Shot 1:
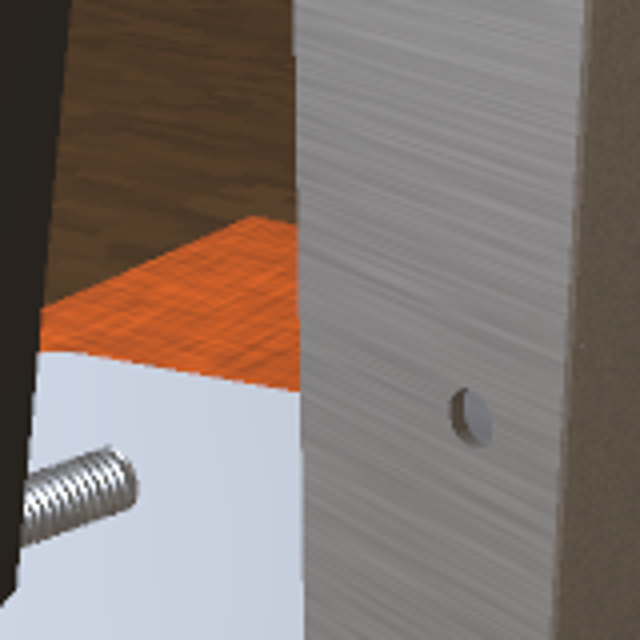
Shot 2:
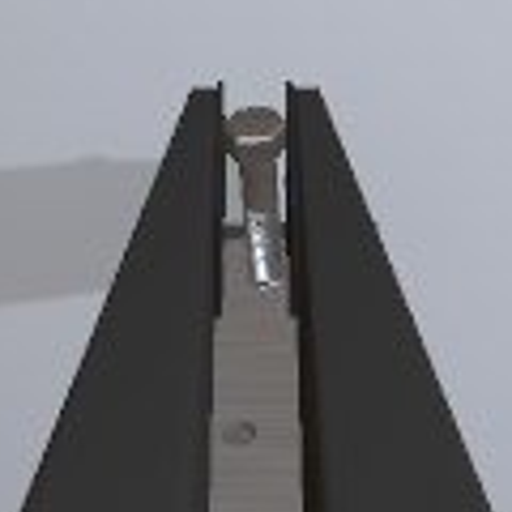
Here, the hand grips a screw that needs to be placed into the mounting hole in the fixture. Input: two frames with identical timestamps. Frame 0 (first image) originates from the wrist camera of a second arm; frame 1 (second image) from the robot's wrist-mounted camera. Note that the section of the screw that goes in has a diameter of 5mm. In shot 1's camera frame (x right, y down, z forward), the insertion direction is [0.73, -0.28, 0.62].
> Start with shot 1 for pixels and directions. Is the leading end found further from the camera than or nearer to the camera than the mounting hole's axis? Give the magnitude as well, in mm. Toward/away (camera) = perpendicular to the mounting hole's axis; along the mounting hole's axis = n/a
3.0 mm further
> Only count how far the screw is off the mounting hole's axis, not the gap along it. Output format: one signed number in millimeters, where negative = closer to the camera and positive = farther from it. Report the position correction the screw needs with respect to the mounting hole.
-3.0
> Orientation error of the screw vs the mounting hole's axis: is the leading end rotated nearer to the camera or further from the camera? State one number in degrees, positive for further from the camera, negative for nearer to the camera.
2.1
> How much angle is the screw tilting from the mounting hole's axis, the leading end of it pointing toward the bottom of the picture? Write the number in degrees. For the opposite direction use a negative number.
-1.2
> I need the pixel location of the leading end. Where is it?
[119, 477]
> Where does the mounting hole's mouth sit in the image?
[471, 419]
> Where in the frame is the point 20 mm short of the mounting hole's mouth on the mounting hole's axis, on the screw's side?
[277, 488]
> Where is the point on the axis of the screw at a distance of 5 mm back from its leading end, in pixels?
[61, 498]
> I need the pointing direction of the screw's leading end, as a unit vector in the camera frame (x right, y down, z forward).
[0.70, -0.30, 0.65]
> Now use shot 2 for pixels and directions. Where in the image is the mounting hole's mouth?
[238, 433]
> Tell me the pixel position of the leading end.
[267, 277]
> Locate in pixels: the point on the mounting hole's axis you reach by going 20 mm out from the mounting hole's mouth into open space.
[233, 326]
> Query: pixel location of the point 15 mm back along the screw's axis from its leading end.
[259, 186]
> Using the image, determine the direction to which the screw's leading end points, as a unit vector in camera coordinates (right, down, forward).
[0.07, 0.88, 0.46]
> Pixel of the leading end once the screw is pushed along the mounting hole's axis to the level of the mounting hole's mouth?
[272, 445]
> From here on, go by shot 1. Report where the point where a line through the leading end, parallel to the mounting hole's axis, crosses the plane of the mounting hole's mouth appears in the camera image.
[431, 374]
